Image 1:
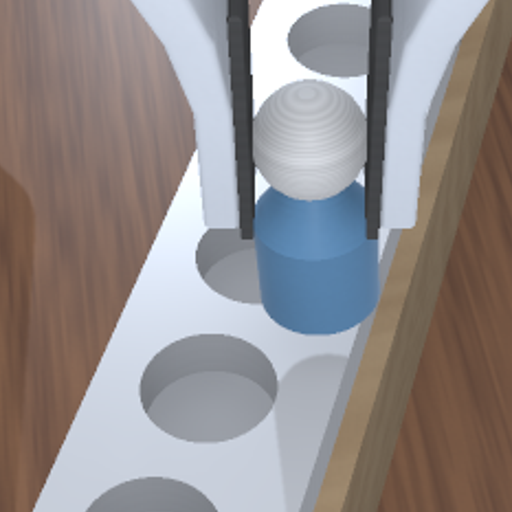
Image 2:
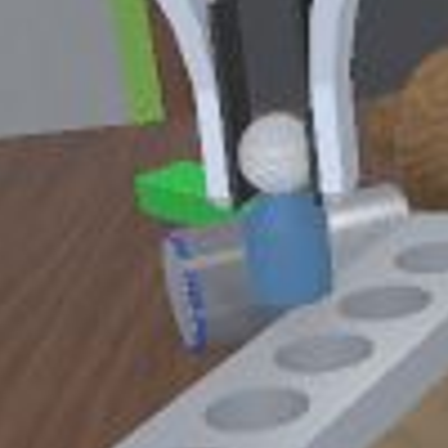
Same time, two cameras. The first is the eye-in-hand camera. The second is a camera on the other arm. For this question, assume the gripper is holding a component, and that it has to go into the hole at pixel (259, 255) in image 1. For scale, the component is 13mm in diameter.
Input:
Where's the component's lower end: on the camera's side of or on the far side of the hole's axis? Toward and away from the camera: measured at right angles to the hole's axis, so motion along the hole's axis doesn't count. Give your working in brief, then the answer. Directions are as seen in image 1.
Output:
Image 1: bottom at (320, 293), hole at (259, 255)
Image 2: bottom at (291, 291), hole at (324, 352)
Let g be the gap along the axis, d the offset away from image 1's camera, and s the offset to the right in image 1
s ≈ 6.7 mm
In image 1 it looks -4.4 mm out along the axis: 0.68 g + 0.74 d - 0.02 s = -4.4
In image 2 it looks 9.9 mm out along the axis: 0.92 g - 0.37 d + 0.1 s = 9.9
Solving: g = 5.6 mm, d = -10.9 mm
=> camera's side
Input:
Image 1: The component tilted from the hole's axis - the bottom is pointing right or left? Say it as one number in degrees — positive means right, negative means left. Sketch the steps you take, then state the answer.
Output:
Bottom at (320, 293)
20 mm back along its center line: (311, 155)
If it were straight, that would be at (321, 160)
The difference has a component of 10.3 px left
At about 10.16 px/mm, that's 10.3 / 10.16 = 1.0 mm
Its back end leans asin(1.0 / 20) = 3° that way, so its bottom points right
=> +3
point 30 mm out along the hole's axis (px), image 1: (251, 52)
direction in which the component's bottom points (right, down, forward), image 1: [0.05, 0.64, 0.77]
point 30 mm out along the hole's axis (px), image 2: (297, 157)
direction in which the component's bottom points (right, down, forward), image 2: [0.08, 0.88, 0.47]
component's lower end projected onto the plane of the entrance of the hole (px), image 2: (296, 325)
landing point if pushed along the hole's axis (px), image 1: (320, 327)
